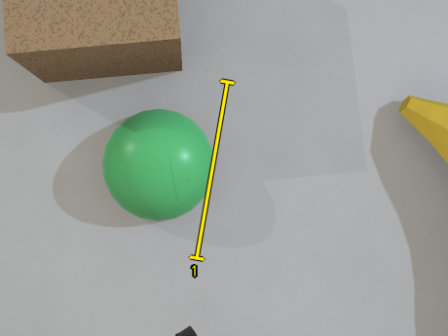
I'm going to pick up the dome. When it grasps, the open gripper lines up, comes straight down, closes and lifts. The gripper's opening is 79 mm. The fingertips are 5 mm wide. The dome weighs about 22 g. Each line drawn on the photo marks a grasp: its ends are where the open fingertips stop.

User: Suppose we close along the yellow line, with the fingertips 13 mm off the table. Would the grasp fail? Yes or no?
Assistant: Yes
